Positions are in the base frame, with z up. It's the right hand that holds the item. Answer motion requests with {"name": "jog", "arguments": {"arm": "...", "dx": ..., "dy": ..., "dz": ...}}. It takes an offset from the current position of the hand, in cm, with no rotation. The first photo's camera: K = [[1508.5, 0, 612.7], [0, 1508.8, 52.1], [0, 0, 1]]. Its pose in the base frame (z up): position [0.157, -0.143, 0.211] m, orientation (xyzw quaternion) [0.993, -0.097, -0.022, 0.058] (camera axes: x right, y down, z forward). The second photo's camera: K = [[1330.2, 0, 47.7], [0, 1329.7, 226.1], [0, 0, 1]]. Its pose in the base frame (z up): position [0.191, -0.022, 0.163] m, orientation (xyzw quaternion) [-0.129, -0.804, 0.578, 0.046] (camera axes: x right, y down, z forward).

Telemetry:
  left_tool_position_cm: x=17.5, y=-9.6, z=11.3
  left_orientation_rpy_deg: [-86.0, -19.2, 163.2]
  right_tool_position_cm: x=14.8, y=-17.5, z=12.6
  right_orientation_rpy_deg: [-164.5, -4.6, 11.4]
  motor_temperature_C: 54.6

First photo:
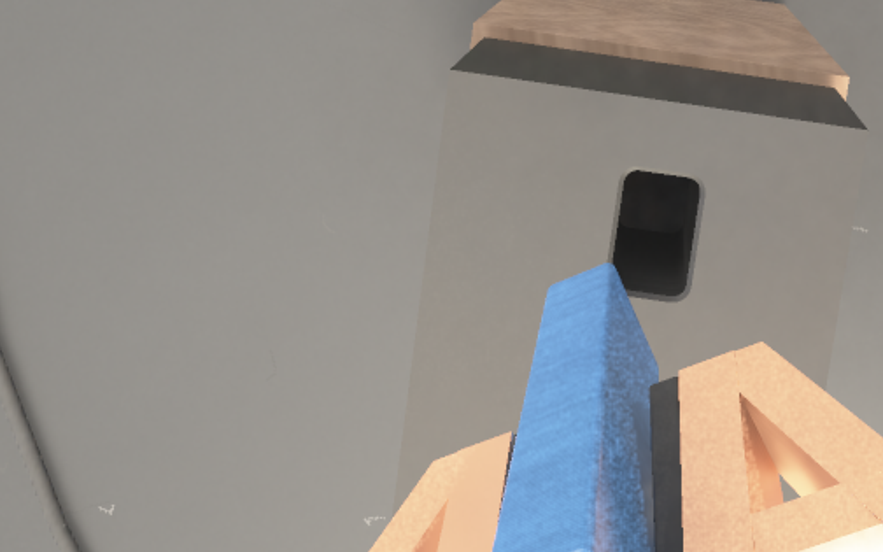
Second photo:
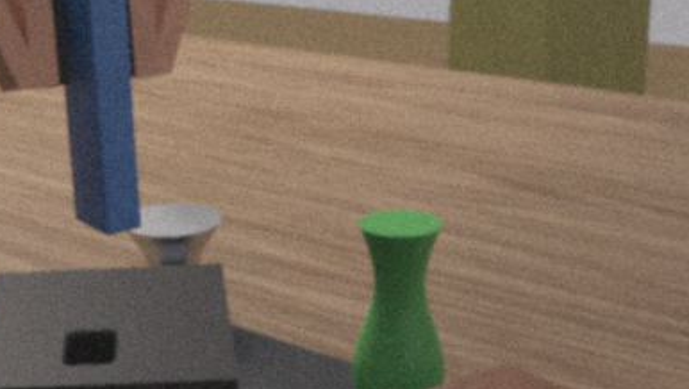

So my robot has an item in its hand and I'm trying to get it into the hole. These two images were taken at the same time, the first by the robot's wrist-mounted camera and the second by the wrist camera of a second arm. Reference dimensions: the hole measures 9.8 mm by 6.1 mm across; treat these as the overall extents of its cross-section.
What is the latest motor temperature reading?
54.6 C

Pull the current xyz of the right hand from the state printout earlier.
x=14.8, y=-17.5, z=12.6

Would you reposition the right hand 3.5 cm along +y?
{"name": "jog", "arguments": {"arm": "right", "dx": 0.0, "dy": 3.5, "dz": 0.0}}
